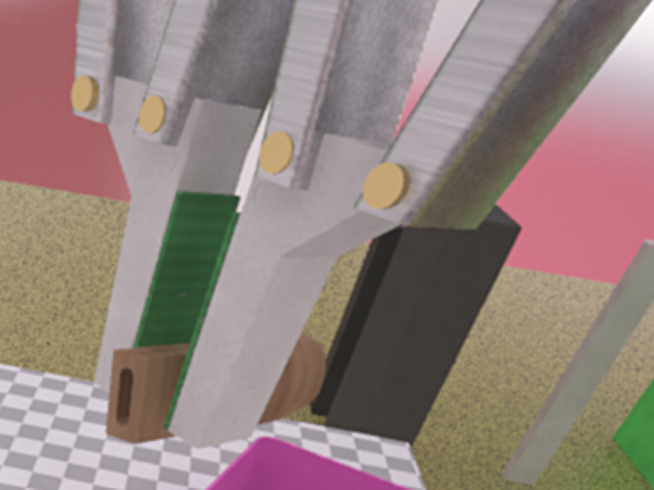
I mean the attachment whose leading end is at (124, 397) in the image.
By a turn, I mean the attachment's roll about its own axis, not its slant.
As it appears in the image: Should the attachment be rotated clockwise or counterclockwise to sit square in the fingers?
clockwise

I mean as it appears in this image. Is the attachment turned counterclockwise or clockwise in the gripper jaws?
counterclockwise

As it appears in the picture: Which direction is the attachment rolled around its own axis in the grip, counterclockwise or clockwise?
counterclockwise

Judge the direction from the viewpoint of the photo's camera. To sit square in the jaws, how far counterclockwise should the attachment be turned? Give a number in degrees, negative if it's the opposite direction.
-14
